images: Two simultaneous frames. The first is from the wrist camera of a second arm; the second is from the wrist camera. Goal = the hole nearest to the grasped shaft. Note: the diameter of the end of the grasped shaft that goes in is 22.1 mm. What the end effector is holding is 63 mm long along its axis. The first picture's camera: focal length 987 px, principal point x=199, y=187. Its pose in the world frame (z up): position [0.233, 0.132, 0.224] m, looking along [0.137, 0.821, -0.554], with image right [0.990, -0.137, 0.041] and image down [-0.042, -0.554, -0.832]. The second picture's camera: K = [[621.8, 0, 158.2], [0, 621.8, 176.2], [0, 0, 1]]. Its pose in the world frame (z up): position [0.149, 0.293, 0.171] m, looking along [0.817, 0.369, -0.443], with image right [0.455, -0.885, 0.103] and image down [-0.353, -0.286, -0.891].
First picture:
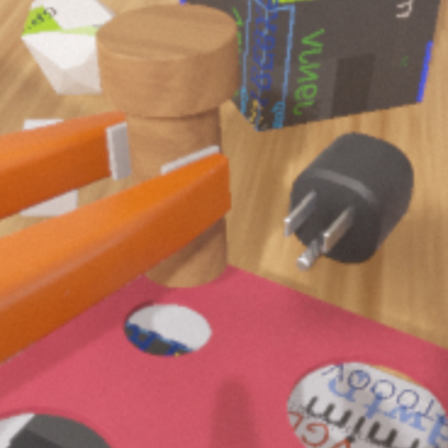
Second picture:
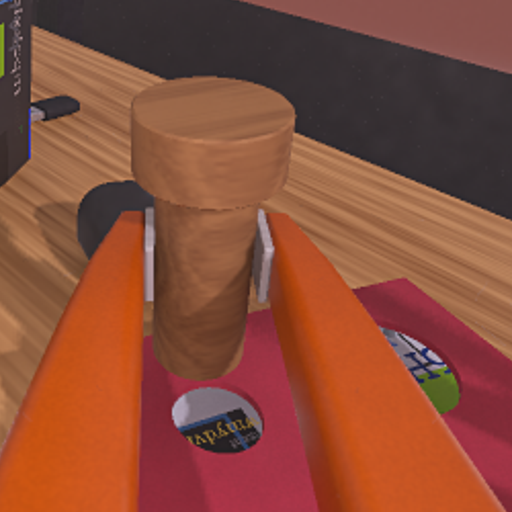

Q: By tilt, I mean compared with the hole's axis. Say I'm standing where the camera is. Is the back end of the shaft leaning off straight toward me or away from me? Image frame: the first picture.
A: Away

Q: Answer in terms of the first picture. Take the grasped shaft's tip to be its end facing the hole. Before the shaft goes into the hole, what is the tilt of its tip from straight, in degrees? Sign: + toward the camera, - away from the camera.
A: +2.3°

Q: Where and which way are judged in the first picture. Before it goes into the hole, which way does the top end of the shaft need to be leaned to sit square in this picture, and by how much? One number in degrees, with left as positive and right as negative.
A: -5.7°

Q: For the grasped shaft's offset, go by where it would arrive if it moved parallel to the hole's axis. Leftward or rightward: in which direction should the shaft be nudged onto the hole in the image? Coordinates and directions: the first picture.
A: Leftward

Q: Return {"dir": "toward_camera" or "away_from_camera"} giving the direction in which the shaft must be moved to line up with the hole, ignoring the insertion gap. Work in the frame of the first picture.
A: {"dir": "toward_camera"}

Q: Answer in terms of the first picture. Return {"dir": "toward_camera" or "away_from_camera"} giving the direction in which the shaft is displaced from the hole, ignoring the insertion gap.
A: {"dir": "away_from_camera"}

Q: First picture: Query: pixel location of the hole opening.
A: x=167, y=326

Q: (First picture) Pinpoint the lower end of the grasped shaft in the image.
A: x=184, y=261

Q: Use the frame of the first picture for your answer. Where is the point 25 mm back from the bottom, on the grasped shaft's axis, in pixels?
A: x=177, y=177

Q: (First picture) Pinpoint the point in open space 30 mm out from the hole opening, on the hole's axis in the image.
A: x=170, y=231

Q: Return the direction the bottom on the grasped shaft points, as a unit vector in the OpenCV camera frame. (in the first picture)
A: [0.06, 0.85, 0.52]

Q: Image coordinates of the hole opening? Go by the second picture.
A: x=218, y=414

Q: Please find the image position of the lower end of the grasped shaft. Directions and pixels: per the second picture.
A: x=197, y=345

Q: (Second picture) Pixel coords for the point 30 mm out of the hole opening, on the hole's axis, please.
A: x=238, y=316

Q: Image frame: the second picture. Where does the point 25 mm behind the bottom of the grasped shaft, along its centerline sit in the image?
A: x=202, y=263

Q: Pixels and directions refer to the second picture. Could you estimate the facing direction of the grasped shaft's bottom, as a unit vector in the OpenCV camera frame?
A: [-0.01, 0.87, 0.50]

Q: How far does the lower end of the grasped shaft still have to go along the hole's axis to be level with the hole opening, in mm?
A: 13.0 mm

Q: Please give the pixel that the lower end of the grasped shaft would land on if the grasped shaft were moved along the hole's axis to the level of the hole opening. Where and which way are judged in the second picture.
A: x=191, y=384

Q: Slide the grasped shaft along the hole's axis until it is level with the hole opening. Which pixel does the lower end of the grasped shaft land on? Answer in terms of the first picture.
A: x=183, y=300

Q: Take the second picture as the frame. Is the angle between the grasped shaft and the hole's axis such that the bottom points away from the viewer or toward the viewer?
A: Away
